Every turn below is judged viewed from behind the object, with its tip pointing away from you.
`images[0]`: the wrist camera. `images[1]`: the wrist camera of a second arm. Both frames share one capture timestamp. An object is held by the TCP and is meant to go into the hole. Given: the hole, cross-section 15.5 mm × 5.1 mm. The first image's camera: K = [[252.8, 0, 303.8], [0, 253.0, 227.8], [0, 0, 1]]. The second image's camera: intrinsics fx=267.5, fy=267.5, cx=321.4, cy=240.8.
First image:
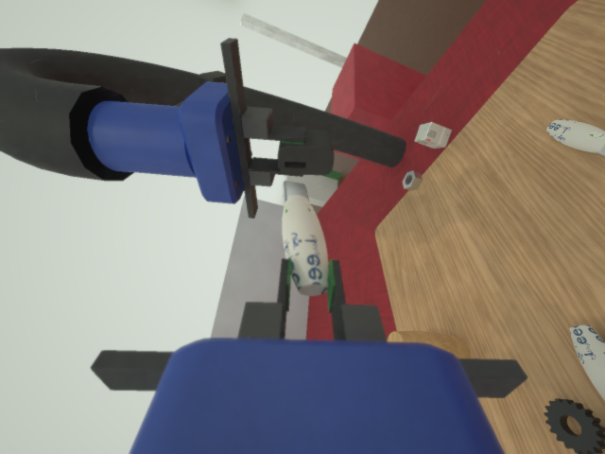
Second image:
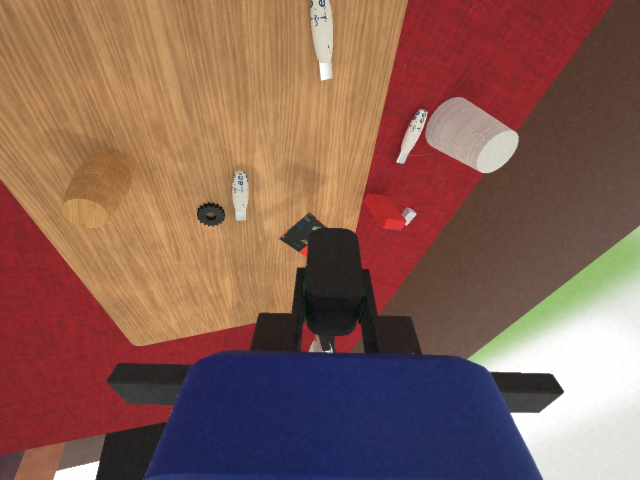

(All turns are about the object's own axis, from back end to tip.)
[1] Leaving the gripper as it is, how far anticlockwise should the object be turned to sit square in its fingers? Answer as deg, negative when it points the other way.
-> 15.9

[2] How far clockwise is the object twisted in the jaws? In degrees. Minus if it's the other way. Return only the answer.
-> 15.9

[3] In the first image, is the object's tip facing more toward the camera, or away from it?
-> Away
